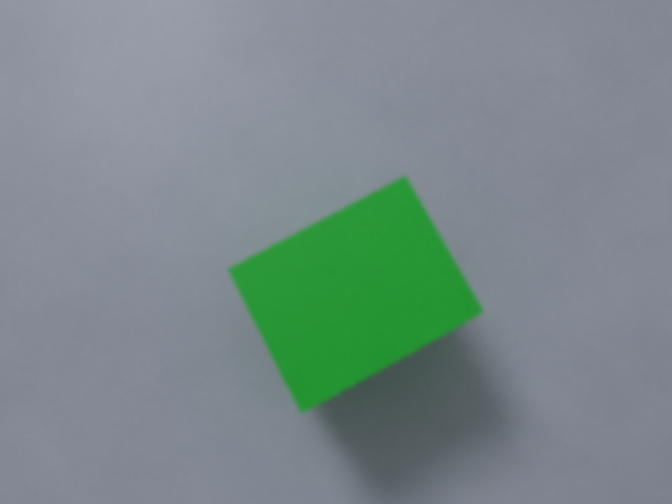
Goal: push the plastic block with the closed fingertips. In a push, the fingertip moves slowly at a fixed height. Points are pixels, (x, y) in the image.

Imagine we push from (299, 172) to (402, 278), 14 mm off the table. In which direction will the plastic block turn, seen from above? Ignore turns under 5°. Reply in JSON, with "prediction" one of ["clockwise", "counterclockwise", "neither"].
{"prediction": "clockwise"}
